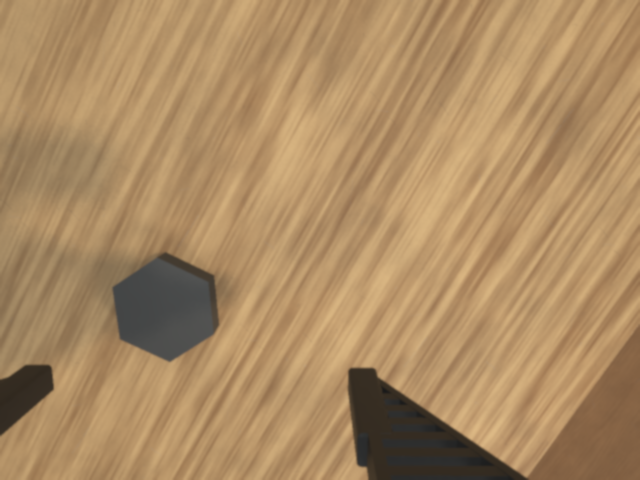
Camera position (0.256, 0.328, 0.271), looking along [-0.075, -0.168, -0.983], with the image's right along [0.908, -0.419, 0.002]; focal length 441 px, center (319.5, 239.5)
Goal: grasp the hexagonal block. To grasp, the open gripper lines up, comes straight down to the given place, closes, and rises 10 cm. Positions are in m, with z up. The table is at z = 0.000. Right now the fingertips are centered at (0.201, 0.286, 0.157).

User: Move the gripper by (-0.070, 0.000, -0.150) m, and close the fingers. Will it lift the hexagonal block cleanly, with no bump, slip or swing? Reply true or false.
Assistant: true

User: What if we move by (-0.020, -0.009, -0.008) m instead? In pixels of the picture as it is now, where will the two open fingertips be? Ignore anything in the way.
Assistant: (28, 416) and (298, 418)

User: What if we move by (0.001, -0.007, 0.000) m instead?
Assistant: (69, 395) and (360, 398)
